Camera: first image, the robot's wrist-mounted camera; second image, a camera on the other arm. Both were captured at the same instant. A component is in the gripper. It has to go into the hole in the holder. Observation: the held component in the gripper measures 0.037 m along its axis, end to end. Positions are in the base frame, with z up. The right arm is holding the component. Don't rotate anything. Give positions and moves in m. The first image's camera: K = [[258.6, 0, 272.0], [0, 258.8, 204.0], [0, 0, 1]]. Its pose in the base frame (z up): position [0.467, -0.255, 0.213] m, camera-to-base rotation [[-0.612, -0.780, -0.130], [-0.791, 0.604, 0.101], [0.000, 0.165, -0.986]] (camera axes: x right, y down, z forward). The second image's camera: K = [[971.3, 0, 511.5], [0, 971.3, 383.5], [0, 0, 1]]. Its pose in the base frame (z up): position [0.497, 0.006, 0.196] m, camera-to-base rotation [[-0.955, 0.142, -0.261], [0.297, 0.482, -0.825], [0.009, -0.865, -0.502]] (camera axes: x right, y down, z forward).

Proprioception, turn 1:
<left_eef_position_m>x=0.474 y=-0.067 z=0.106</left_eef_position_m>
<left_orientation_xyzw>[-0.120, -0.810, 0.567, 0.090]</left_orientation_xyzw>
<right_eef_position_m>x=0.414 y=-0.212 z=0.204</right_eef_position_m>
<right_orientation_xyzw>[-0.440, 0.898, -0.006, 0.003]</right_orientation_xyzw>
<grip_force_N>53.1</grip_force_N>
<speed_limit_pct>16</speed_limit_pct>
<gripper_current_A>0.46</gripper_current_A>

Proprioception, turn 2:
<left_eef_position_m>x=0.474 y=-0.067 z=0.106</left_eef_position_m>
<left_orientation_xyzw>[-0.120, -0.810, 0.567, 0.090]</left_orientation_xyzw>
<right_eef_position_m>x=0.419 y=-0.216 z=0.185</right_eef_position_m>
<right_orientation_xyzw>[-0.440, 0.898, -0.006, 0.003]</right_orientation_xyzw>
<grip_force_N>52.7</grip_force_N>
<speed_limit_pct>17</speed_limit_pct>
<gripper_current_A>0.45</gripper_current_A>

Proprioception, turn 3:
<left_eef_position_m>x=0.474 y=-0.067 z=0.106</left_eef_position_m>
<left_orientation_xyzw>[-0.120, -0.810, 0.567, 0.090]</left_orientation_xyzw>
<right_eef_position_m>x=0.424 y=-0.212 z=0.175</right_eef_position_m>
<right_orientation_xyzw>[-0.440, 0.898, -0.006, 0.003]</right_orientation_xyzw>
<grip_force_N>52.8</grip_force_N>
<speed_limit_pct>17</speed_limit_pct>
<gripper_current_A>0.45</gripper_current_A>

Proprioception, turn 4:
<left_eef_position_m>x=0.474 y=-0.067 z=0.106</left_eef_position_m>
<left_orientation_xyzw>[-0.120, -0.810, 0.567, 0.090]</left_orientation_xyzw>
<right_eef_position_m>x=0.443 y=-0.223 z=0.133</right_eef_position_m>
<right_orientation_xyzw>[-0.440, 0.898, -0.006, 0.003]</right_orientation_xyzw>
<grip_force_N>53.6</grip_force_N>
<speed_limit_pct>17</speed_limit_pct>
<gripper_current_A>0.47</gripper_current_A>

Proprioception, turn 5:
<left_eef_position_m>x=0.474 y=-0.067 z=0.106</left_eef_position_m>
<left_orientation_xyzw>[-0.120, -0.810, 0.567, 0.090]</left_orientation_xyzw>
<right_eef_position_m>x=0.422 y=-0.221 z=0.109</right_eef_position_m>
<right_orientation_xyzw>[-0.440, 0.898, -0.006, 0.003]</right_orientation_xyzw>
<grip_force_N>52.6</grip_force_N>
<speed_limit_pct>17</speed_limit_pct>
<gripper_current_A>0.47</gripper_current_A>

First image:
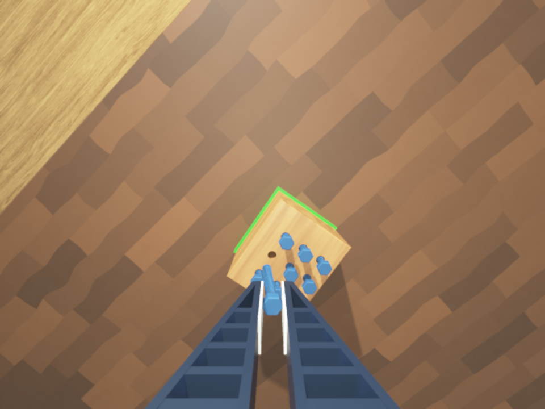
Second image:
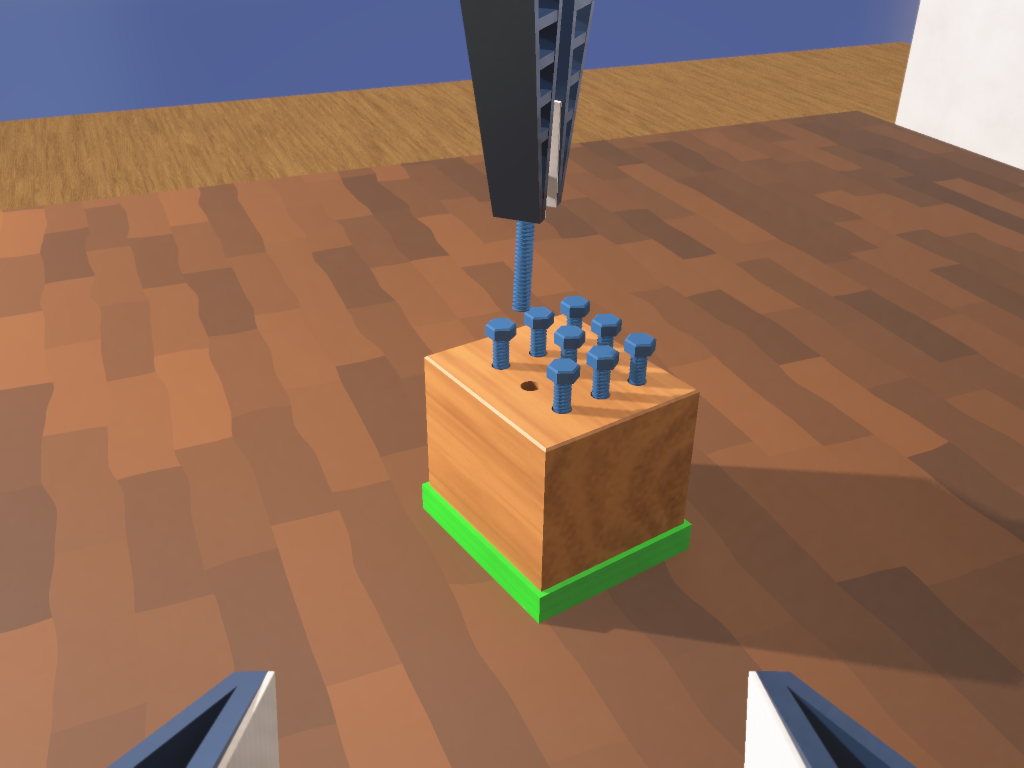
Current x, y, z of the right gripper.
x=0.422 y=-0.221 z=0.109
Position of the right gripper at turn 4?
x=0.443 y=-0.223 z=0.133
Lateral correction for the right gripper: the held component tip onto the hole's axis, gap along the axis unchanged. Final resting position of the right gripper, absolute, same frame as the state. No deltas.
x=0.419 y=-0.222 z=0.109
